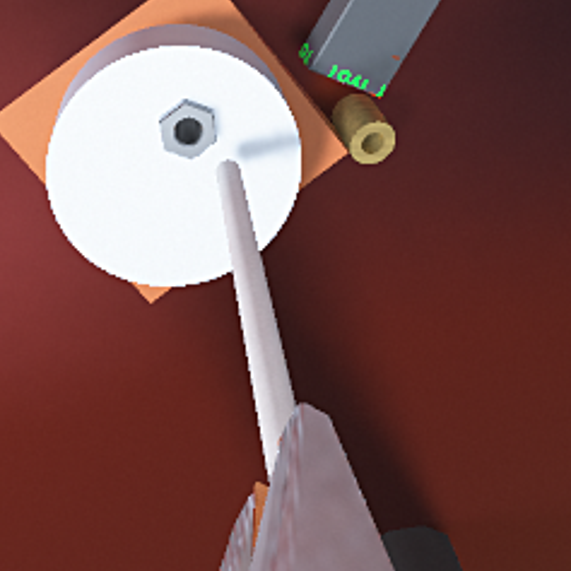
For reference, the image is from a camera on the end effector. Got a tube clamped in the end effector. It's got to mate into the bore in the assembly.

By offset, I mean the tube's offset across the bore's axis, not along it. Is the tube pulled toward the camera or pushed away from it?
pushed
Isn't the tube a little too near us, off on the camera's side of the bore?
No
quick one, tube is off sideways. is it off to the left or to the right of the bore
to the right
